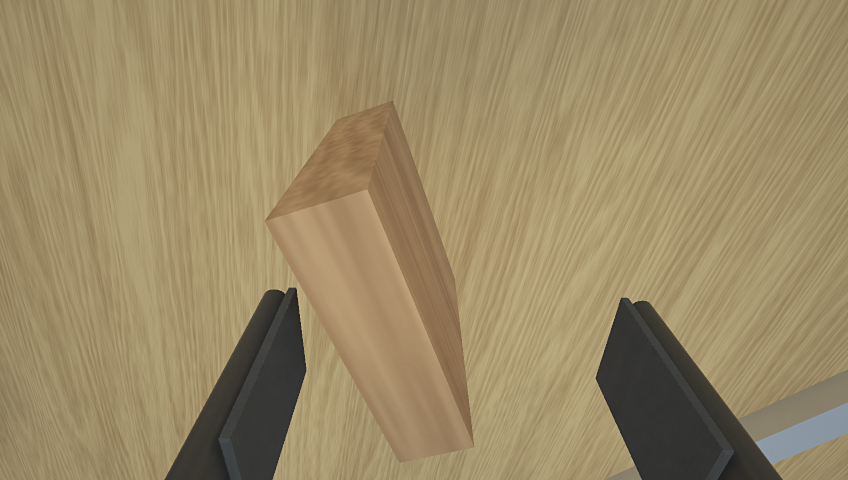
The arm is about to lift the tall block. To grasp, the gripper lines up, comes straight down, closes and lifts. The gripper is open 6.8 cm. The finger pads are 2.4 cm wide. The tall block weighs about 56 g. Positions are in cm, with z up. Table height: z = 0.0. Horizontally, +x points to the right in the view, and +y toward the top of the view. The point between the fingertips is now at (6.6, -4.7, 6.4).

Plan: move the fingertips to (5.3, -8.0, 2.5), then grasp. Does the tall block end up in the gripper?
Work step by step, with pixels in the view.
Open fingertips: (307, 329) and (507, 335)
Their height above the table: 2.5 cm
Way in: clear.
The fingers overlap it by 4.8 cm from their tips.
Width at the pads: 2.0 cm
Once gripped, the pads press on it about 5° from head-on.
Weight: about 56 g
Center of mass: (395, 260), 3.2 cm horizontally from the middle of where it's gripped
The pads can hold that.
Answer: Yes.
